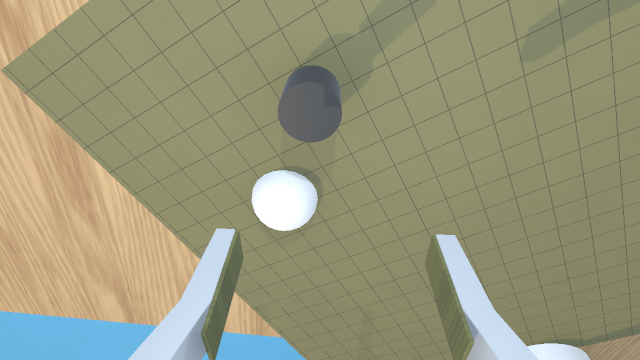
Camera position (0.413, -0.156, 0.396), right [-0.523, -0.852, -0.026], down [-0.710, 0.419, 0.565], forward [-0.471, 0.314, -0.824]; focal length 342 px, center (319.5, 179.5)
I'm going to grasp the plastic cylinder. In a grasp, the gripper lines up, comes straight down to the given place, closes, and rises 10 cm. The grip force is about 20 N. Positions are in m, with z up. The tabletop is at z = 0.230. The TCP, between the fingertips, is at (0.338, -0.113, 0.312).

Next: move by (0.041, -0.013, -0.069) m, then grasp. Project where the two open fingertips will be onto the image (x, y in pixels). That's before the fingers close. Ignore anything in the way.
(238, 64) and (383, 67)

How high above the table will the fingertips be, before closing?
0.013 m

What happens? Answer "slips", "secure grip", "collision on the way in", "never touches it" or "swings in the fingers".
slips

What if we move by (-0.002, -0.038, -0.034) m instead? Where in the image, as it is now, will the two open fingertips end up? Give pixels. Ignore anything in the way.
(339, 150) and (503, 154)

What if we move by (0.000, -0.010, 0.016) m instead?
(255, 271) and (472, 278)

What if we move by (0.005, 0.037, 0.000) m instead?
(155, 271) and (327, 276)

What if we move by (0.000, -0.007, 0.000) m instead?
(258, 236) and (449, 241)

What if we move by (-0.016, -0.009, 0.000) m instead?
(289, 261) and (468, 267)

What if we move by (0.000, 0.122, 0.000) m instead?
(33, 340) and (172, 344)

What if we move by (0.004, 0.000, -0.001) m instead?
(234, 233) and (422, 238)
